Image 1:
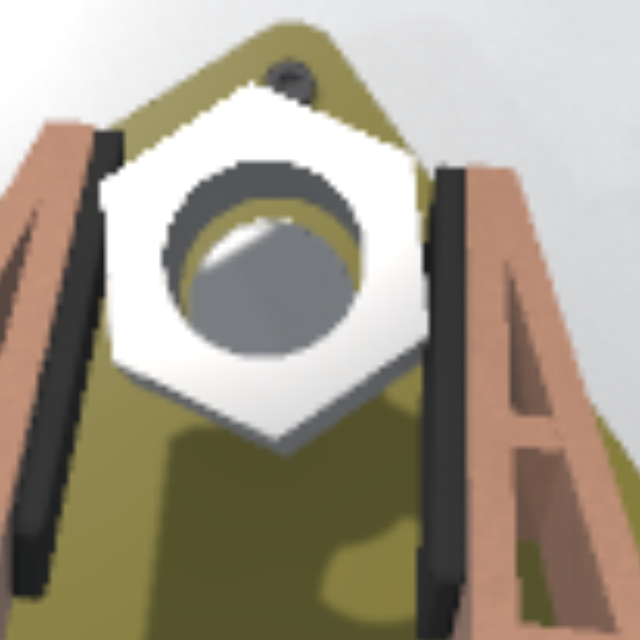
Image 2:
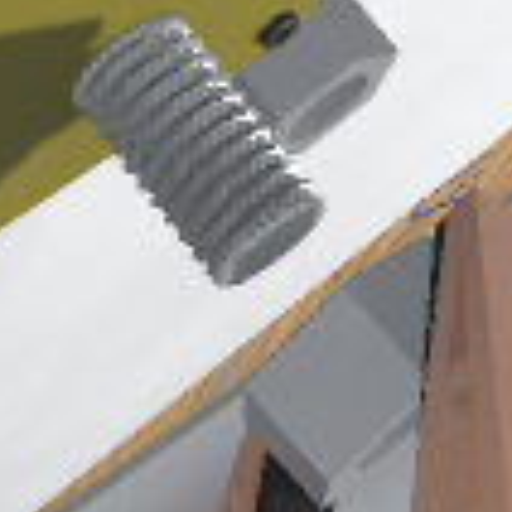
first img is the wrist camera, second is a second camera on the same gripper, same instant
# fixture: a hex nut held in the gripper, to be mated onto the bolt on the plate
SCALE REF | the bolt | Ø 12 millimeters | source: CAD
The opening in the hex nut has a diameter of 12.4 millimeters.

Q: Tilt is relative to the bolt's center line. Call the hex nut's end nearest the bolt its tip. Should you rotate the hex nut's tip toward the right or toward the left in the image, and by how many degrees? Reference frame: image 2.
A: Toward the right, 4.1°

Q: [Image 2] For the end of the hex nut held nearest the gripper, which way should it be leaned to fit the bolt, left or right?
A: left

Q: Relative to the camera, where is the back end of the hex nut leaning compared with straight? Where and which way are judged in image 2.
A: Toward the camera

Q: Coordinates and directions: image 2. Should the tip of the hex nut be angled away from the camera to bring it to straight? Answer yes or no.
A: no

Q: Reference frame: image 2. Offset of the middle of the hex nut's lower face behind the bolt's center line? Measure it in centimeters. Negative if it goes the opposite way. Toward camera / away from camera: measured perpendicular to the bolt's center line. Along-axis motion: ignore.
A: -0.1

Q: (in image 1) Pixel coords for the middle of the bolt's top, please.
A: (272, 300)

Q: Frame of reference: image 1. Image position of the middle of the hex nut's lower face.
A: (274, 288)

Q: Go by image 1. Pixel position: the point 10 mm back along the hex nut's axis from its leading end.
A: (263, 257)

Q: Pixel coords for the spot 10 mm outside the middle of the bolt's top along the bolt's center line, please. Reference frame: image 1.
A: (275, 273)

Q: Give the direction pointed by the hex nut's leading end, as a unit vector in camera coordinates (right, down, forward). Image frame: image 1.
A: [0.07, 0.26, 0.96]

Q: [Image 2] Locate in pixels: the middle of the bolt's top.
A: (274, 247)

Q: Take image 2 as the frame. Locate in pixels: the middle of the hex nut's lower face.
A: (330, 327)

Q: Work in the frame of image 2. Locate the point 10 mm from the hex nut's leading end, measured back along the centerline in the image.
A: (413, 417)

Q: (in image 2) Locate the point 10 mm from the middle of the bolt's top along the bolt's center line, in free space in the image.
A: (348, 341)

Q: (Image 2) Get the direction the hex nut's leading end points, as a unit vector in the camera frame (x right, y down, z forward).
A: [-0.67, -0.72, 0.19]

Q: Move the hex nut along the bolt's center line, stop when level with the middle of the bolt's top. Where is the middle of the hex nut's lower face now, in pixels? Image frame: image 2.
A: (269, 249)

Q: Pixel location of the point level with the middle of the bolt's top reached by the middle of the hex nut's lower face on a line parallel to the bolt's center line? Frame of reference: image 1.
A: (271, 309)

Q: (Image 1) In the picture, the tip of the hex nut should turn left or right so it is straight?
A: left
